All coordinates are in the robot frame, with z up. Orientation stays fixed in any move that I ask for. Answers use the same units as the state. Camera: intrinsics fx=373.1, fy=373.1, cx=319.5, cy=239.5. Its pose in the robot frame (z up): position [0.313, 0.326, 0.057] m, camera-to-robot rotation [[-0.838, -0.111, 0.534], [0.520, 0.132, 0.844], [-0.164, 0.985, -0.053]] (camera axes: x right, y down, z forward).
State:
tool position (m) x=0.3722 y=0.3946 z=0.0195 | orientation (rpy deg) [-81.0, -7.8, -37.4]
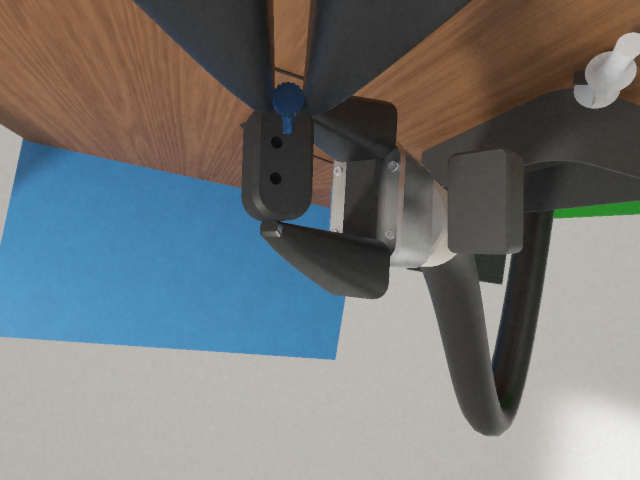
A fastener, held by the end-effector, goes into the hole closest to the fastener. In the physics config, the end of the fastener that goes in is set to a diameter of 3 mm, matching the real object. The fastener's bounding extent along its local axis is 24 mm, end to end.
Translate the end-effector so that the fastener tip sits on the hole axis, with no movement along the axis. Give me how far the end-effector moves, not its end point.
x=-0.0001 y=0.0002 z=0.0013
